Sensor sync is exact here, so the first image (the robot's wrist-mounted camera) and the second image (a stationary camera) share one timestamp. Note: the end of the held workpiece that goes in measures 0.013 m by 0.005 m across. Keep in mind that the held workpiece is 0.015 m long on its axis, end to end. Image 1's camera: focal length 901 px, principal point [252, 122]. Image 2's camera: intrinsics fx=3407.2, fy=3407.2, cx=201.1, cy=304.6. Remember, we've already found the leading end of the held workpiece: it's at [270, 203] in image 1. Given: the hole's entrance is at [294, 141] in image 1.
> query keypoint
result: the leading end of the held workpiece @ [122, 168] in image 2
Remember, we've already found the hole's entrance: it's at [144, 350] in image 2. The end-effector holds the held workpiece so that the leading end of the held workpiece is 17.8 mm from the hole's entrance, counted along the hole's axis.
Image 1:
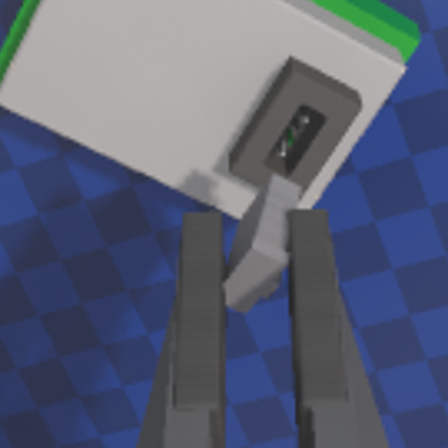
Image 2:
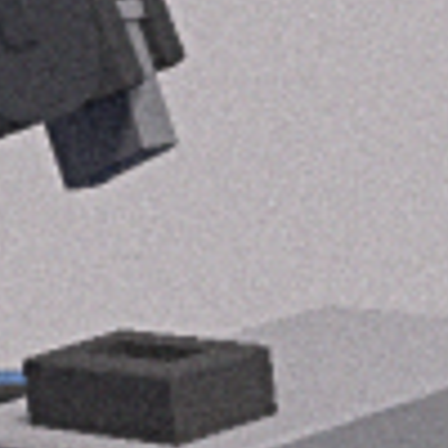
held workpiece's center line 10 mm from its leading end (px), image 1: [256, 253]
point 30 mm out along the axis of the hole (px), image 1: [306, 236]
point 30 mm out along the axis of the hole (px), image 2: [110, 54]
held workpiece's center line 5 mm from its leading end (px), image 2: [106, 122]
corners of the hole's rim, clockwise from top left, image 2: [80, 351], [119, 339], [210, 350], [170, 362]
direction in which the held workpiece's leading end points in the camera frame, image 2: [0.32, 0.94, -0.11]
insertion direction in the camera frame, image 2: [0.11, 0.97, 0.20]
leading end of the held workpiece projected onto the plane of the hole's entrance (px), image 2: [142, 340]
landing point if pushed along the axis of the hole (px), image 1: [266, 150]
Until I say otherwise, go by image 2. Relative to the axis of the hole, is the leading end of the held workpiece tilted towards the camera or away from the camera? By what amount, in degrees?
18° towards
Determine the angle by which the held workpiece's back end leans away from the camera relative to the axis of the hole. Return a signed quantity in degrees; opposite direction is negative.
+18
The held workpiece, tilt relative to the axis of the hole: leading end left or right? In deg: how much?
12° right
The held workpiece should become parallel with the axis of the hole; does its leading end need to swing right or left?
left
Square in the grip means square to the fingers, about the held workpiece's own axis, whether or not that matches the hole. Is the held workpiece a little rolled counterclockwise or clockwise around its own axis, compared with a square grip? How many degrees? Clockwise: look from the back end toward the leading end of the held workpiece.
25° clockwise
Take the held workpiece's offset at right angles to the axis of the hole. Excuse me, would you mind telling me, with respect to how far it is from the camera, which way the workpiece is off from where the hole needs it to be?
Too far from the camera
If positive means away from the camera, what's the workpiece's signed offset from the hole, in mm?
+5.1 mm
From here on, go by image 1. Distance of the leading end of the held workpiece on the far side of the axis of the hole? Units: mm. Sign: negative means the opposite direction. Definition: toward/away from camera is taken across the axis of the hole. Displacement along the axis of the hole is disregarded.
+1.3
